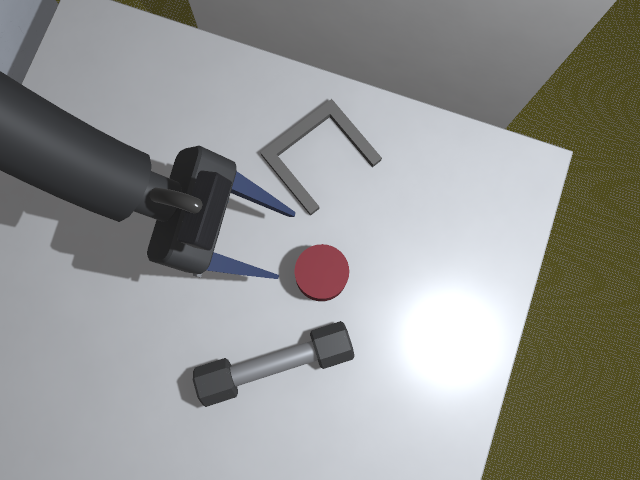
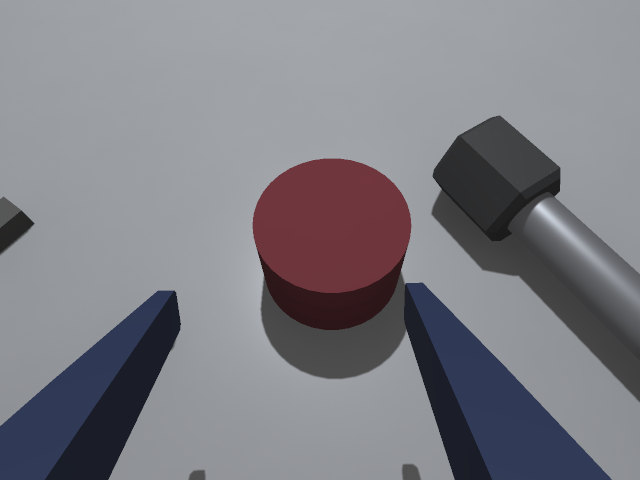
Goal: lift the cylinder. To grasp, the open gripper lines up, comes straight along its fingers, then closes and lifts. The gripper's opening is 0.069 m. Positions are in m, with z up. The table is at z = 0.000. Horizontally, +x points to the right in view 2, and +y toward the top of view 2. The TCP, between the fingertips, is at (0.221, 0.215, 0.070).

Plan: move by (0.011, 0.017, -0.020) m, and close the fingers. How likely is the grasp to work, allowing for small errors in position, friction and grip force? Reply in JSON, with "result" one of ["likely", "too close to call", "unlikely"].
{"result": "unlikely"}

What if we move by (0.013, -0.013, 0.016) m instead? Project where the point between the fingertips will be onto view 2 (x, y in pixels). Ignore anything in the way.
(334, 328)

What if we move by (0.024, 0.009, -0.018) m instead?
(366, 300)

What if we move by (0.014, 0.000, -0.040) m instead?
(336, 345)

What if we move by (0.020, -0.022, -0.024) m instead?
(356, 396)

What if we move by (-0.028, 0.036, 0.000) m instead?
(213, 206)

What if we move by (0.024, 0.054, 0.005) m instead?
(363, 155)

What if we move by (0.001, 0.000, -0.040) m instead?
(300, 345)

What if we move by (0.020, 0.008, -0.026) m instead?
(352, 311)
